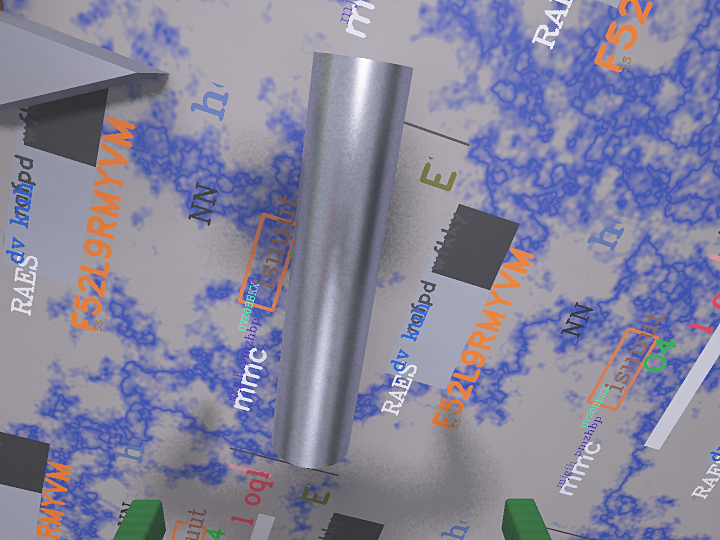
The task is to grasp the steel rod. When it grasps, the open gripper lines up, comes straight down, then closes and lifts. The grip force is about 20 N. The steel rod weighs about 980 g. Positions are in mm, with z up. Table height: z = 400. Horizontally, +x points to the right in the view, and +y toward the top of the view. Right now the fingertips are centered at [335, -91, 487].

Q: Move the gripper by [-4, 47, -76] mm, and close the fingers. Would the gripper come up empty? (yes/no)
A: no

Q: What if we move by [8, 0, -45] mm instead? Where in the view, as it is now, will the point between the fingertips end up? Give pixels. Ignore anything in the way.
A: [360, 416]

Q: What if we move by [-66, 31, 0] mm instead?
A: [70, 425]

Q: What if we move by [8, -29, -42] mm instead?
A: [361, 487]

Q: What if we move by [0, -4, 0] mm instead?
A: [335, 525]

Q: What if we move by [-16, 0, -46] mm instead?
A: [293, 414]

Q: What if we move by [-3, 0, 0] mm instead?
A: [324, 513]
